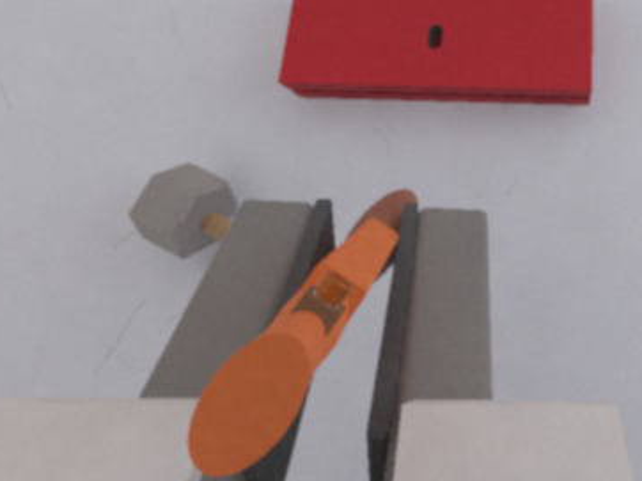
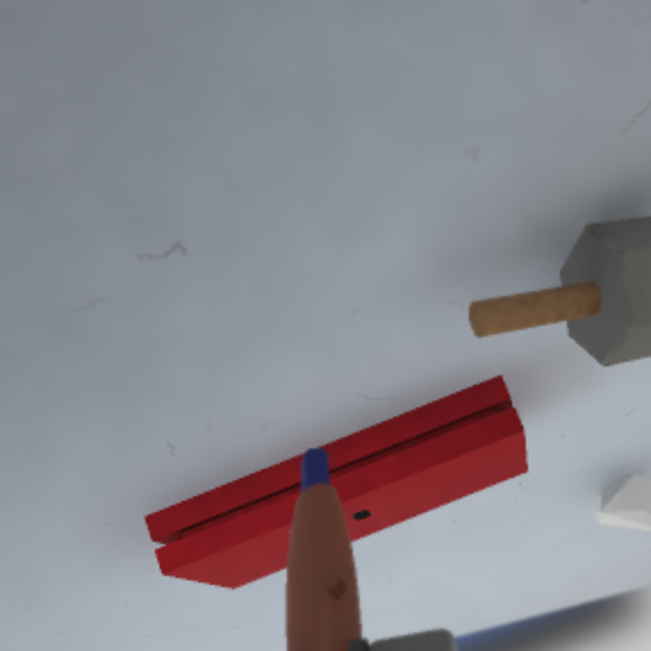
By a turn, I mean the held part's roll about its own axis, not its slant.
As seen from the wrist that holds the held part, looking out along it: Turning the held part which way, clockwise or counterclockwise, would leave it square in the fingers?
Counterclockwise
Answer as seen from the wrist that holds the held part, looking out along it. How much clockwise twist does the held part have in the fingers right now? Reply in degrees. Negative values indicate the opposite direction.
+31.4
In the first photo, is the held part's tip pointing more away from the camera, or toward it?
Away
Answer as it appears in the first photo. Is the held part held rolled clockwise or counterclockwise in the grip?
Clockwise
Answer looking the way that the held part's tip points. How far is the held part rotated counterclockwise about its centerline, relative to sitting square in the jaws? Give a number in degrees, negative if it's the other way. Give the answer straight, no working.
-31.4
